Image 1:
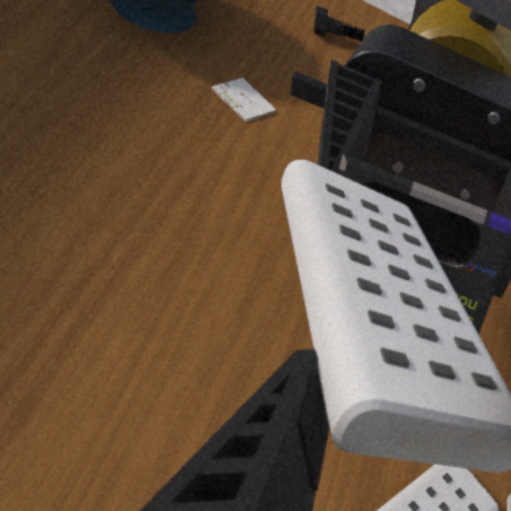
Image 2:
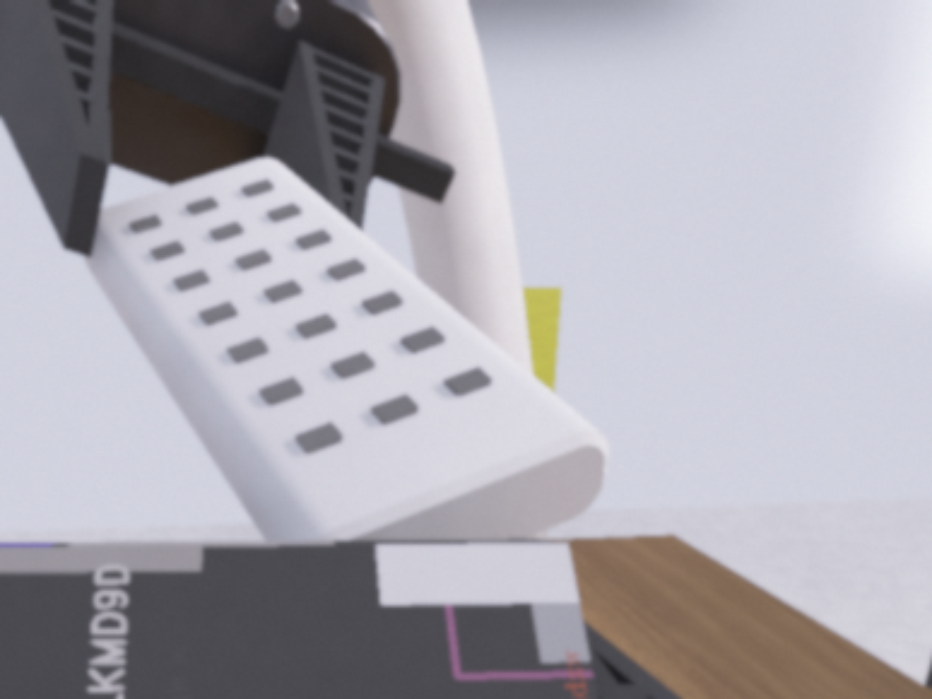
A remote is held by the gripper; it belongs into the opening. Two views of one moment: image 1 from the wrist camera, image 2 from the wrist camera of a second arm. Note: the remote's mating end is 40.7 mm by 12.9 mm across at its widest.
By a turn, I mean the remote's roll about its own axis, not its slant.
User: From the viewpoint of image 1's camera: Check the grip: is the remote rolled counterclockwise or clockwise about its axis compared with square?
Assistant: Clockwise
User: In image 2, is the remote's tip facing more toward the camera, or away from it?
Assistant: Toward
